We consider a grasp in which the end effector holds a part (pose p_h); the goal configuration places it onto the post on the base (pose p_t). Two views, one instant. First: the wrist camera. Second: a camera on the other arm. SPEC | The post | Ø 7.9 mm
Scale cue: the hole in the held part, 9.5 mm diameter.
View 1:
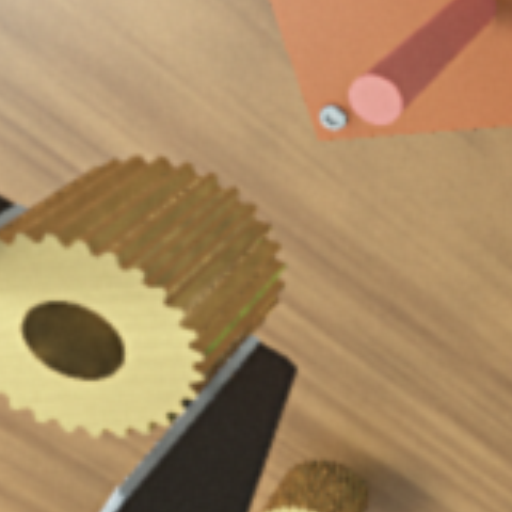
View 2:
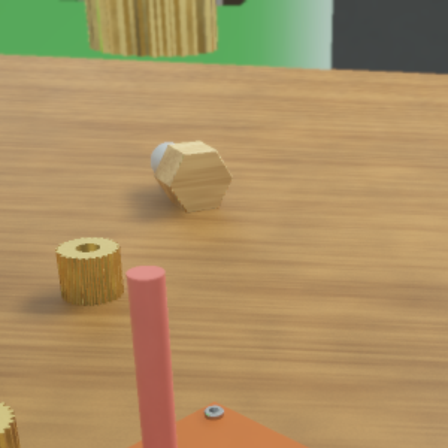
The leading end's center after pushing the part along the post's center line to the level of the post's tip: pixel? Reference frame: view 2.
[168, 257]
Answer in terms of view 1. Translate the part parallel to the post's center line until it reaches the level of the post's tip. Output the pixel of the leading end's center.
[324, 122]
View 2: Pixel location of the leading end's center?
[154, 47]
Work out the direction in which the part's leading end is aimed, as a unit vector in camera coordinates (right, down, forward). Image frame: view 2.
[-0.04, 0.88, 0.47]
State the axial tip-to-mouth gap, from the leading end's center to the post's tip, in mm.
44 mm
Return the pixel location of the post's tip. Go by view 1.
[375, 100]
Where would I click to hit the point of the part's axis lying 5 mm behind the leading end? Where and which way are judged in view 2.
[152, 19]
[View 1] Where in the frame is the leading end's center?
[177, 251]
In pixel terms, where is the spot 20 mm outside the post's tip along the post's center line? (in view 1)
[324, 147]
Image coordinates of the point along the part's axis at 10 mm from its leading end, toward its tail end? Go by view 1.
[128, 293]
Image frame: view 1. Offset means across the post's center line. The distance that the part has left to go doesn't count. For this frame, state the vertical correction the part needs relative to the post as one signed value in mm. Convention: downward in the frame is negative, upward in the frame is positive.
+4 mm
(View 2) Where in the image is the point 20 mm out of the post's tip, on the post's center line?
[138, 179]
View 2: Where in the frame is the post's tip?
[145, 272]
